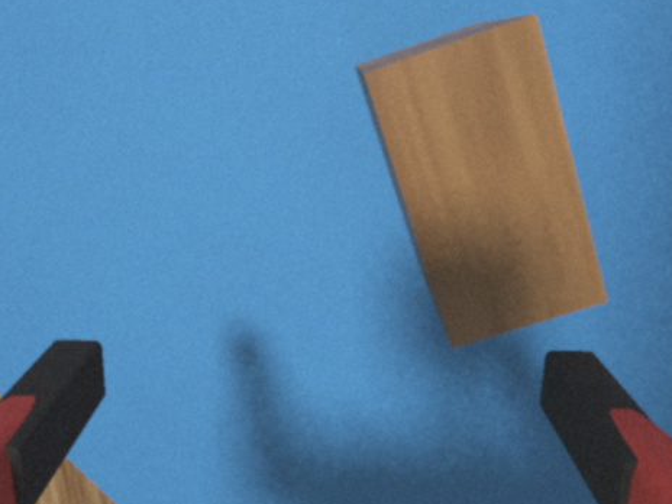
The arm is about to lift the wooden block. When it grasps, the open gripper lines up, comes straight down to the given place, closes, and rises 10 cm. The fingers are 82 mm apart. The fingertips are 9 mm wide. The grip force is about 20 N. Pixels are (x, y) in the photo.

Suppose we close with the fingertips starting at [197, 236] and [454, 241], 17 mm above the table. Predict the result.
A finger hits the wooden block on the way in.
